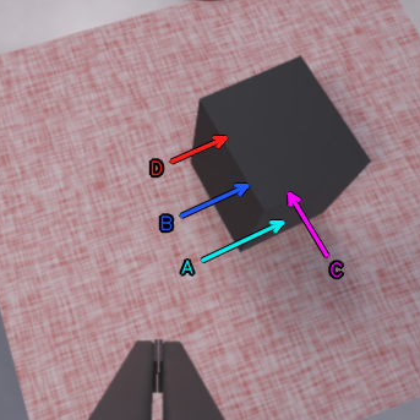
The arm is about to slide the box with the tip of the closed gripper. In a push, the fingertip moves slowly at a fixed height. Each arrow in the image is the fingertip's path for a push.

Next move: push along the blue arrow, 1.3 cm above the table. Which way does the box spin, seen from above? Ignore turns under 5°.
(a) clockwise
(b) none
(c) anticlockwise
b
